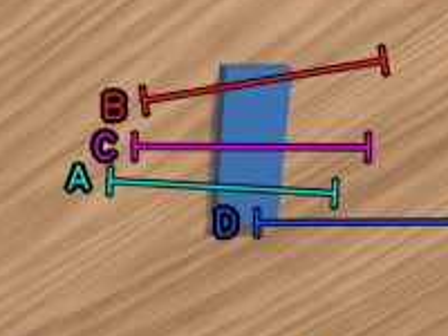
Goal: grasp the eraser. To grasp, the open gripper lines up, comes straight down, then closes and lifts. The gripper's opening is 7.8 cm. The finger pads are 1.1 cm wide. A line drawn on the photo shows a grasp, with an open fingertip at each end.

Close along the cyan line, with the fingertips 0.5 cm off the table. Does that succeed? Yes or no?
Yes
